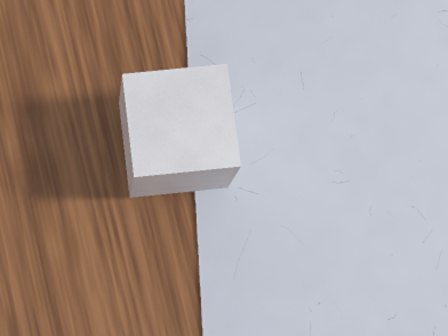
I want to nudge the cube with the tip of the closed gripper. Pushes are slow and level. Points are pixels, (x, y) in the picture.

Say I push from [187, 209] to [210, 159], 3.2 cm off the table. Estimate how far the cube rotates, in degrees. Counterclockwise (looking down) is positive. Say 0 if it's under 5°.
12
